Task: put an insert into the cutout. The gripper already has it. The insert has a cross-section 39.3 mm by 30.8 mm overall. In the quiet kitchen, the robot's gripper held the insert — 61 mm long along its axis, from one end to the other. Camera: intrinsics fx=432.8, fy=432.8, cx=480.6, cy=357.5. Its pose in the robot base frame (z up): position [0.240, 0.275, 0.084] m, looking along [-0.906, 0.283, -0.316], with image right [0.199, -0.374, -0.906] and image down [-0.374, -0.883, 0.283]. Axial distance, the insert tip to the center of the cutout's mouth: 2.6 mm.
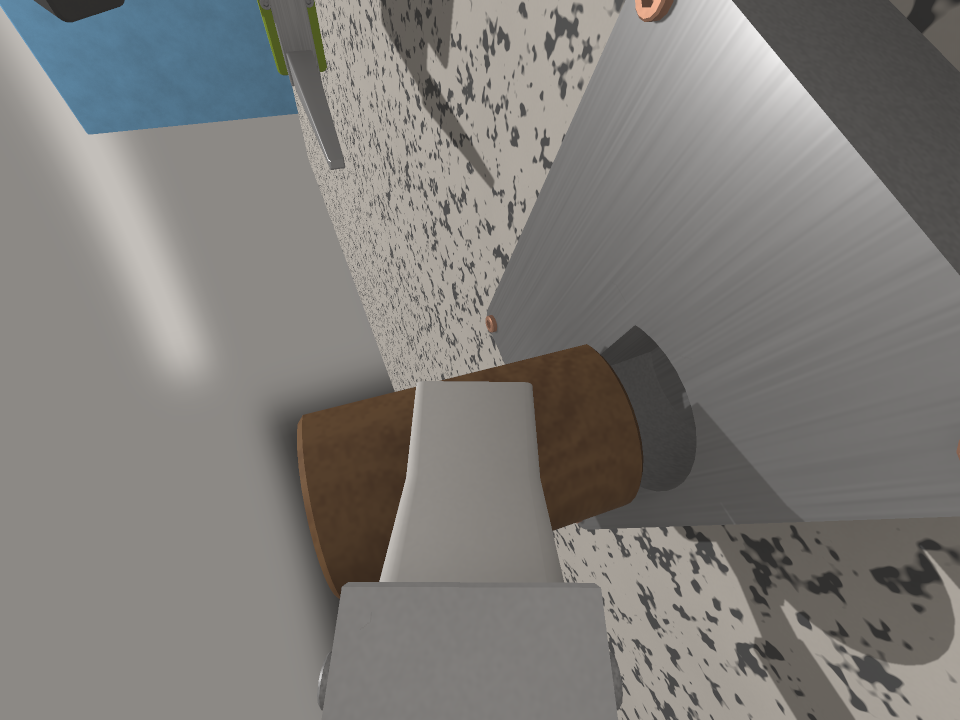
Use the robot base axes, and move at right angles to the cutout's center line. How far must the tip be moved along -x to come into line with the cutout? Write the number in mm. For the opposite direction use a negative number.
-9.3
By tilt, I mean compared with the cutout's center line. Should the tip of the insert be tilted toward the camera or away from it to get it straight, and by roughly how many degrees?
Away from the camera, 4°
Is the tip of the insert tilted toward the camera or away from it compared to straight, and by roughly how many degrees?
Toward the camera, 4°
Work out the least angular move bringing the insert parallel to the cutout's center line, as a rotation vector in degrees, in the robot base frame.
[5, 4, 0]
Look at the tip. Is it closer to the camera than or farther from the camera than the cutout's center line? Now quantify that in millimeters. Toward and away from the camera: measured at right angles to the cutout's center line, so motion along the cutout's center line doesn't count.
Farther, 9.2 mm
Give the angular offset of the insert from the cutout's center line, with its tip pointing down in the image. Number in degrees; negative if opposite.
5
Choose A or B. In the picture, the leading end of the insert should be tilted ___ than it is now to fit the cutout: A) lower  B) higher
B
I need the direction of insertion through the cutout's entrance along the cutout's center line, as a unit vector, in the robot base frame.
[0.00, 0.00, -1.00]
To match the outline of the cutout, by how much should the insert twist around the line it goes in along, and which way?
Clockwise, 13°.
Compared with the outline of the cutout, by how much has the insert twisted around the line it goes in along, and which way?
Anticlockwise, 13°.
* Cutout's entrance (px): (621, 402)
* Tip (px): (593, 419)
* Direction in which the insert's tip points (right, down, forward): [0.95, -0.23, 0.23]
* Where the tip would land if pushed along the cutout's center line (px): (603, 416)
